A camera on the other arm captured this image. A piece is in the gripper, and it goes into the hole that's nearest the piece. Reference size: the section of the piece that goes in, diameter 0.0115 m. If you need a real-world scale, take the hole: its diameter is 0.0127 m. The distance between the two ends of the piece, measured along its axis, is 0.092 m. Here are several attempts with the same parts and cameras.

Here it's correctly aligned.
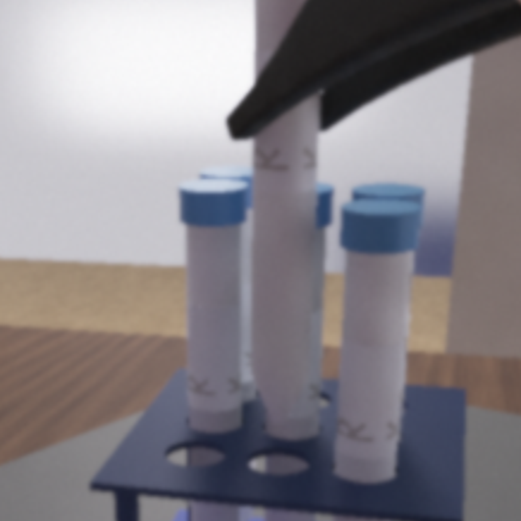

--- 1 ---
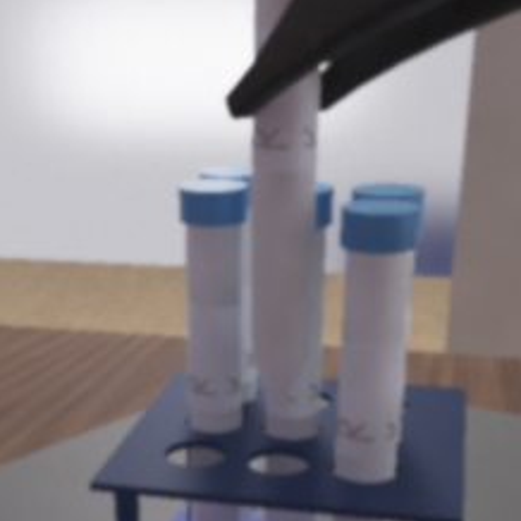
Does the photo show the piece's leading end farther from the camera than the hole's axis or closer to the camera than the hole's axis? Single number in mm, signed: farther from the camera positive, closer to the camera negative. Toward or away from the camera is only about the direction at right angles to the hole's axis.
0.0

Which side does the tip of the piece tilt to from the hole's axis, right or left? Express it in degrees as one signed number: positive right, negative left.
0

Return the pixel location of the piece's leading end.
(279, 404)

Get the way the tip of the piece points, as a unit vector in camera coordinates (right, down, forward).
[0.02, 0.91, 0.41]

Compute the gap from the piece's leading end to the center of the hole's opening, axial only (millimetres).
12.1

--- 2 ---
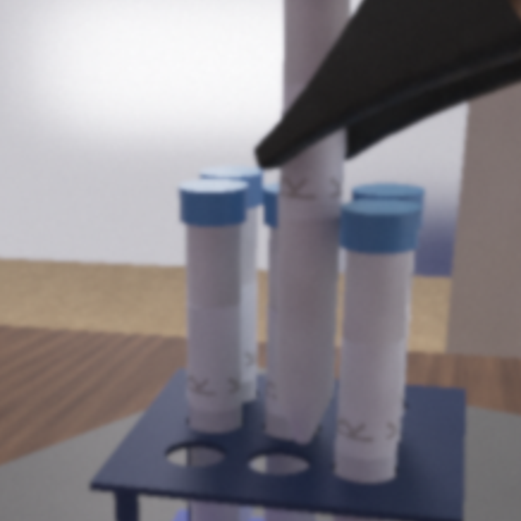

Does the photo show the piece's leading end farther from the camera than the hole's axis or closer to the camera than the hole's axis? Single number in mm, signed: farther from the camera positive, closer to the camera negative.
3.3

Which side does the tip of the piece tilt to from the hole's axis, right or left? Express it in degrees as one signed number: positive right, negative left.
0

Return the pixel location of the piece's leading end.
(302, 440)

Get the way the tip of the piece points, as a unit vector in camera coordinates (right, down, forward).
[0.02, 0.91, 0.41]

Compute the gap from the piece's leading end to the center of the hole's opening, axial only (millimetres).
3.1

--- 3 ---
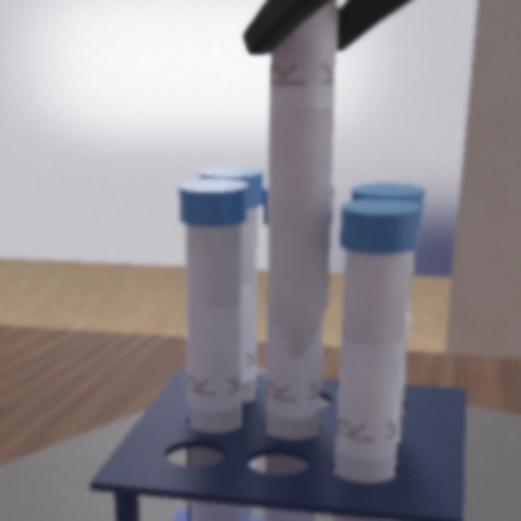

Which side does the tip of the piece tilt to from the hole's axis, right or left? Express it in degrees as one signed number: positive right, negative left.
0

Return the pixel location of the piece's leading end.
(296, 356)

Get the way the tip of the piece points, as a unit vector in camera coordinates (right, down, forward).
[0.03, 0.92, 0.39]

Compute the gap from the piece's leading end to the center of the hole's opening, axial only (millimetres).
22.0

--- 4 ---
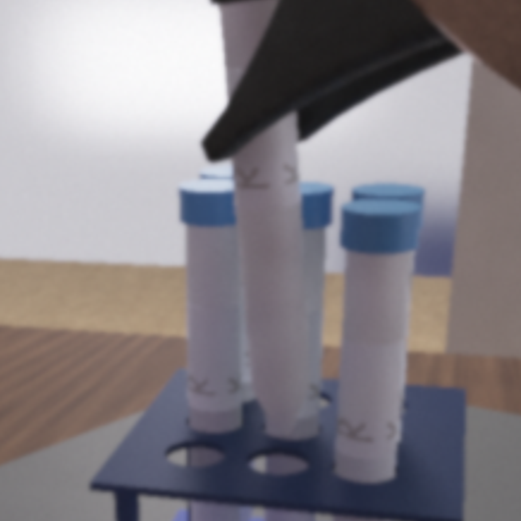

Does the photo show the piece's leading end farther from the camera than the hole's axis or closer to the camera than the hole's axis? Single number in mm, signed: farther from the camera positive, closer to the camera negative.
-1.6

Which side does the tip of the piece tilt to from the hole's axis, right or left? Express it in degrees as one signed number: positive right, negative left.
5

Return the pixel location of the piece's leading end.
(284, 432)

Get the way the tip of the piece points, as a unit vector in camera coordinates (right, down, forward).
[0.11, 0.88, 0.46]

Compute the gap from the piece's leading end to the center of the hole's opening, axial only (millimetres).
6.9

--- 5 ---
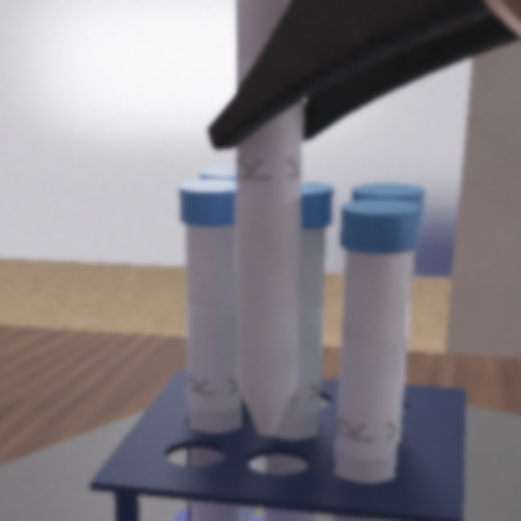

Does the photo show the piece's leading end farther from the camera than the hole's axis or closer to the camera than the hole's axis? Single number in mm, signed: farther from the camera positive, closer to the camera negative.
-3.6

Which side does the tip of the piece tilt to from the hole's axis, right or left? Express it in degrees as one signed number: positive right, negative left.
0

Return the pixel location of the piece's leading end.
(266, 433)

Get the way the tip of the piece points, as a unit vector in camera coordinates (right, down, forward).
[0.03, 0.91, 0.42]

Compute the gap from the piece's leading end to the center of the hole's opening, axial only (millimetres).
7.5

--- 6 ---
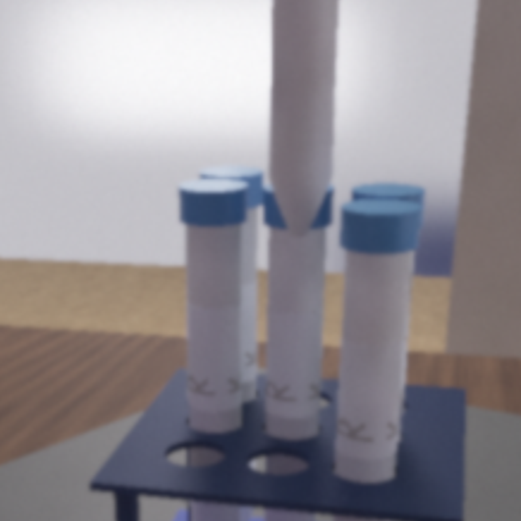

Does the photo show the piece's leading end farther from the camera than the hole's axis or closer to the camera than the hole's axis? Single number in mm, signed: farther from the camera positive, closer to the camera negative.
1.5

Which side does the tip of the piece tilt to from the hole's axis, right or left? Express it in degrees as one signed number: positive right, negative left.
0

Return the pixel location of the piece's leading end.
(298, 235)

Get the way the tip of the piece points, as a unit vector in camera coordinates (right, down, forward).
[0.02, 0.91, 0.40]

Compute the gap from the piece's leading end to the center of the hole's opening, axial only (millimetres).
45.0

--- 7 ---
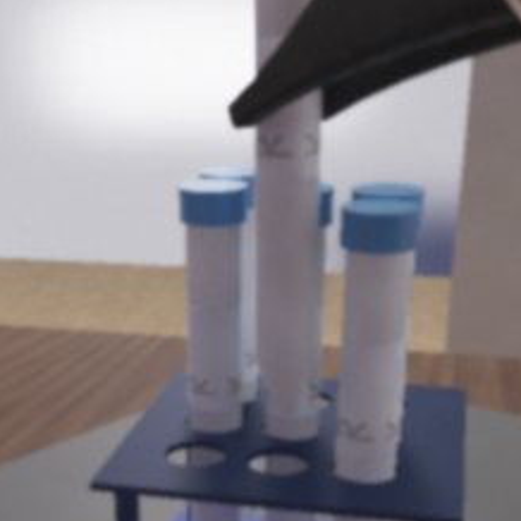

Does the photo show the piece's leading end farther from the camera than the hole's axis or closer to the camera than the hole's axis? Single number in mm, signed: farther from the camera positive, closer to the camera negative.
-1.6

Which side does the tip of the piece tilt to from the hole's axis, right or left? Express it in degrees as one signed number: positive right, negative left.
1

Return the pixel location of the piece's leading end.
(286, 414)

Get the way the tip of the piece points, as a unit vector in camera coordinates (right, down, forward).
[0.04, 0.92, 0.39]

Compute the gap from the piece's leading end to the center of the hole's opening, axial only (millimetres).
10.8
